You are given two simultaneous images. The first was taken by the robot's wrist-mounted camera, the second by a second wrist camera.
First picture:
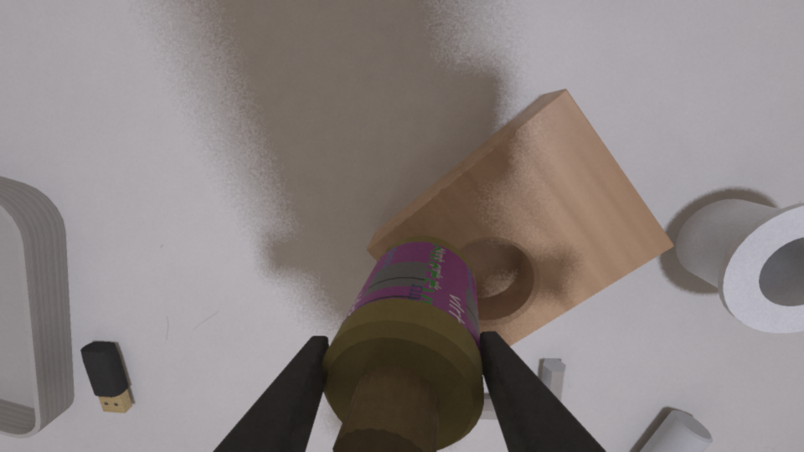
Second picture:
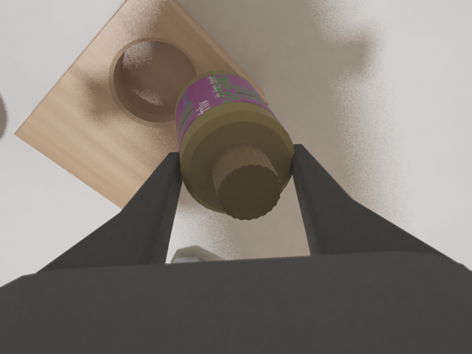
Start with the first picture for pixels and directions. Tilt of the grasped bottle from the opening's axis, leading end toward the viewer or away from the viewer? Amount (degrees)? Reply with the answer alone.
0 degrees
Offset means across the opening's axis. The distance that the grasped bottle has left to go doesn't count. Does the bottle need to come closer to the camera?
No.
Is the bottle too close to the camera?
Yes.
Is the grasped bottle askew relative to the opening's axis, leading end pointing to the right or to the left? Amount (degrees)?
6 degrees right
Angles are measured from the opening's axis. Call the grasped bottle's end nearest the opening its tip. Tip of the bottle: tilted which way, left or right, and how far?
6° to the right
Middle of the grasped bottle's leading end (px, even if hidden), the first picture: [424, 279]
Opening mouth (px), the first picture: [488, 283]
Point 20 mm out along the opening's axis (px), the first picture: [501, 316]
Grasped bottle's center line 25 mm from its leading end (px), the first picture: [412, 330]
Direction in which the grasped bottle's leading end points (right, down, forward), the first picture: [0.17, -0.32, 0.93]
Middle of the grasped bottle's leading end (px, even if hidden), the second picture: [218, 111]
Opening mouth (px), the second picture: [155, 85]
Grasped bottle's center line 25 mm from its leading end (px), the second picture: [228, 139]
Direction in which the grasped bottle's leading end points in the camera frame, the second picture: [-0.17, -0.48, 0.86]
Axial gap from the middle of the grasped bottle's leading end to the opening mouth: 13.1 mm
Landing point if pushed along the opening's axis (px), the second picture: [216, 99]
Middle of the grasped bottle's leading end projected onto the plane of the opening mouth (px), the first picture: [424, 262]
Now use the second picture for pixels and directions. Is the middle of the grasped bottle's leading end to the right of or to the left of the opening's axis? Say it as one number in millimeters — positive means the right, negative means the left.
23.6
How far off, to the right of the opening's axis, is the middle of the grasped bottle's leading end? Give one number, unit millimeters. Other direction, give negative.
23.6
